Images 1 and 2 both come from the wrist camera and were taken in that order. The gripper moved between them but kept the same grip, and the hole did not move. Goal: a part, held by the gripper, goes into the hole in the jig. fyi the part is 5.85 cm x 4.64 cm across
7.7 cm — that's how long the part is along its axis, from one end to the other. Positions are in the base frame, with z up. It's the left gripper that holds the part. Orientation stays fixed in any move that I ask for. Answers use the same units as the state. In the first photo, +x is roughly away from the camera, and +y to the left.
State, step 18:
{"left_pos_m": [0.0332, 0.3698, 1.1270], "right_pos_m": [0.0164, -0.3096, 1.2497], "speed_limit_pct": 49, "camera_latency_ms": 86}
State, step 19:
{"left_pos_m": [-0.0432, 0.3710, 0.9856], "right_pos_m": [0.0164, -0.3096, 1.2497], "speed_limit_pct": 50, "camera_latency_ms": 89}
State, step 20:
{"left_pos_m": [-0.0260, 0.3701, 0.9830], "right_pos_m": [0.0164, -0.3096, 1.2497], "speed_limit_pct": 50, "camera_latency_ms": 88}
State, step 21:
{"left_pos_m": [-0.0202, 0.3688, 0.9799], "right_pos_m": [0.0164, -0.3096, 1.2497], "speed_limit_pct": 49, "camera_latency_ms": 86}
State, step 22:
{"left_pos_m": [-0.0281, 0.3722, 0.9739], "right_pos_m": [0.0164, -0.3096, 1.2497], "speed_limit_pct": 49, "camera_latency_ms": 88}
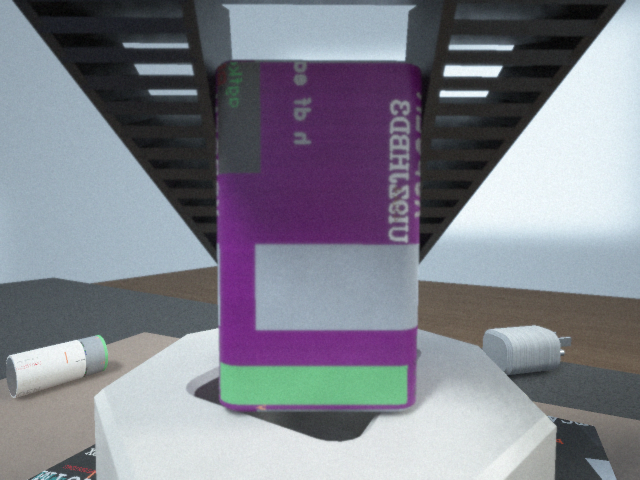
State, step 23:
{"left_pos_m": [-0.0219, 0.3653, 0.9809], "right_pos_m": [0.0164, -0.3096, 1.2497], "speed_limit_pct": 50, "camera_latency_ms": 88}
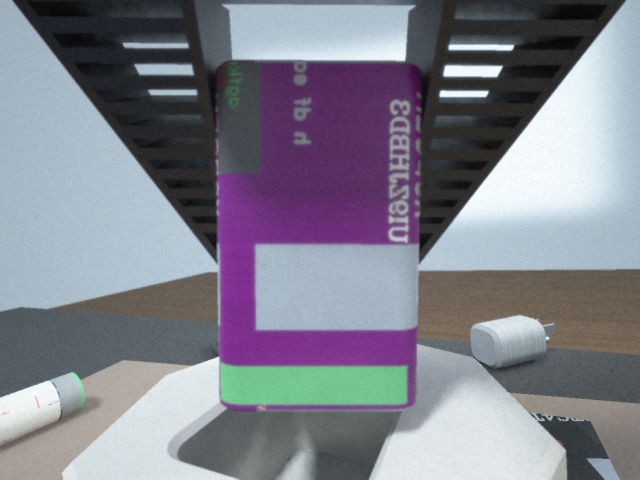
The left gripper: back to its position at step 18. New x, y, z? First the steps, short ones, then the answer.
Now at [-0.0219, 0.3653, 0.9809]
Move by [0.0551, 0.0045, 0.1461]
x: -0.0219 + 0.0551 = 0.0332
y: 0.3653 + 0.0045 = 0.3698
z: 0.9809 + 0.1461 = 1.1270
So: [0.0332, 0.3698, 1.1270]
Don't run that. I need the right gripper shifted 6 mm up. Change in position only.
[0.0000, 0.0000, 0.0060]
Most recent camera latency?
88 ms
